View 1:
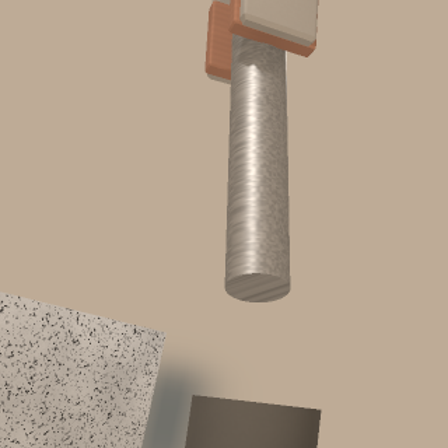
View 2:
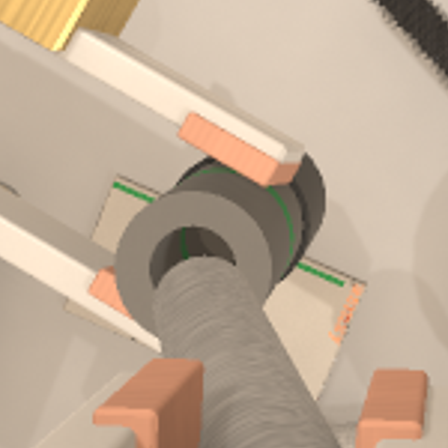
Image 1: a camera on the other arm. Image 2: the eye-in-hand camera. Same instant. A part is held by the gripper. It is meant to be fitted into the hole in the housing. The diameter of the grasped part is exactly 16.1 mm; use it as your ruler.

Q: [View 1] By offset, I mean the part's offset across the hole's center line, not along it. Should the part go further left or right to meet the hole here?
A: right
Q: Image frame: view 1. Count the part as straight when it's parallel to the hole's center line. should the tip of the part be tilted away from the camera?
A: yes
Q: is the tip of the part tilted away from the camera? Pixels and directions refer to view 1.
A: no
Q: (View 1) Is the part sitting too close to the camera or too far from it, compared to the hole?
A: Too far
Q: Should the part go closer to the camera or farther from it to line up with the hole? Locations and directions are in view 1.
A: Closer
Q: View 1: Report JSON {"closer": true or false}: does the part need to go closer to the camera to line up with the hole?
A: {"closer": true}
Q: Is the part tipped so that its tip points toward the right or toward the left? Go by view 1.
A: Its tip points toward the right.
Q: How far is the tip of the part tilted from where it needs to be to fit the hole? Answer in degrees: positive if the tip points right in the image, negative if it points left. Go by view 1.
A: +6°
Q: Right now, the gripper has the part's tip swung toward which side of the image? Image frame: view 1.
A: Right
